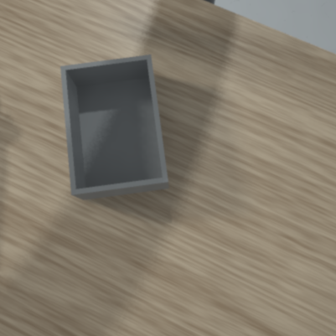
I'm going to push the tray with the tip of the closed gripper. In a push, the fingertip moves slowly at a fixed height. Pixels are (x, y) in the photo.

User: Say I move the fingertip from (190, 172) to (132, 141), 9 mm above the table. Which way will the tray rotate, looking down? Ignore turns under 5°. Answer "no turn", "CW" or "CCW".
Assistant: CW
